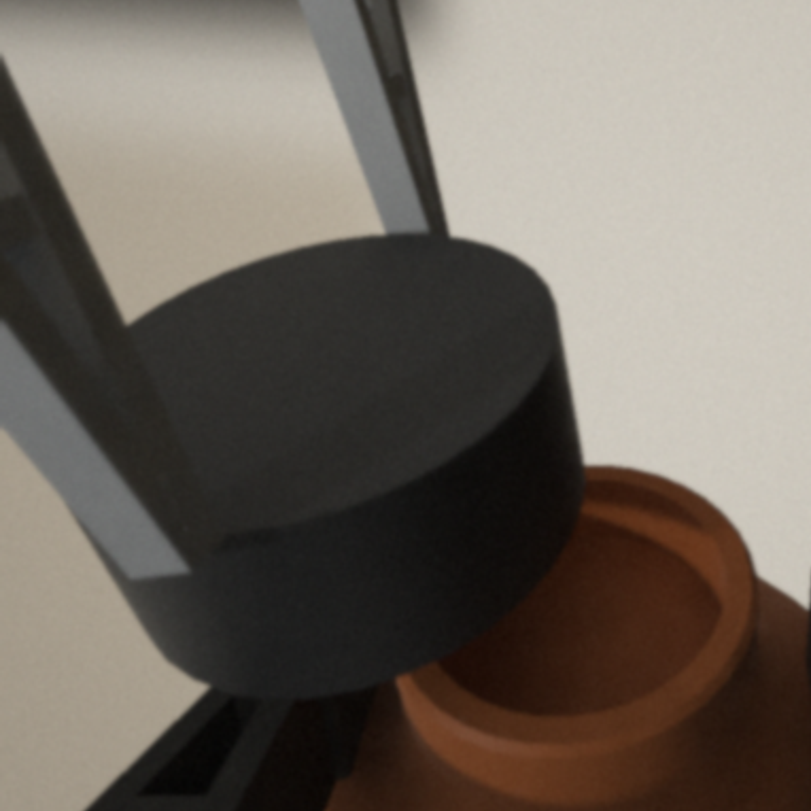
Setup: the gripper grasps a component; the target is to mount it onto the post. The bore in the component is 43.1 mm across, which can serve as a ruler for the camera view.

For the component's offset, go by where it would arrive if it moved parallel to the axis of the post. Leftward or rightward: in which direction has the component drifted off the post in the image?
Leftward
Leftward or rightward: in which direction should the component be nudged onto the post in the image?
Rightward
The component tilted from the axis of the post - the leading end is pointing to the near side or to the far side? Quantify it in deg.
1 degree to the far side
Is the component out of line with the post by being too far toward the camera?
No
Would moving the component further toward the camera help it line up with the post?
Yes
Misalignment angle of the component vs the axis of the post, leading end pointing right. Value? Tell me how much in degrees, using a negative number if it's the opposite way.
+4
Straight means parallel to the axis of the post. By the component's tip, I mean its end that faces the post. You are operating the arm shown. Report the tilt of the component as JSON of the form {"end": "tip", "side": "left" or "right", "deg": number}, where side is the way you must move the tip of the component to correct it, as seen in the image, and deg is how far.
{"end": "tip", "side": "left", "deg": 4}
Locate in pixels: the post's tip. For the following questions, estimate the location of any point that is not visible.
(575, 581)
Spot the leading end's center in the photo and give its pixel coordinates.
(373, 505)
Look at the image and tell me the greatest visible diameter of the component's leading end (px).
469
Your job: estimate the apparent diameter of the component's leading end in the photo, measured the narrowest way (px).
289
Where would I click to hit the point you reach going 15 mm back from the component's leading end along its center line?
(335, 400)
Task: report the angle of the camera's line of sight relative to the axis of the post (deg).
43
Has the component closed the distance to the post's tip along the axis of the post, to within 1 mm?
No
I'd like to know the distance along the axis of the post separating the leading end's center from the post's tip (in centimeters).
1.03
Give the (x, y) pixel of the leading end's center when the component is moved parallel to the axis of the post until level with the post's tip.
(389, 570)
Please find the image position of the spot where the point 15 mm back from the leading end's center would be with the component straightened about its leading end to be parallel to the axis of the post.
(345, 396)
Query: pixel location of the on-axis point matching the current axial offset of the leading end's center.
(568, 514)
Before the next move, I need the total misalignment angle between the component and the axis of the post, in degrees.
4
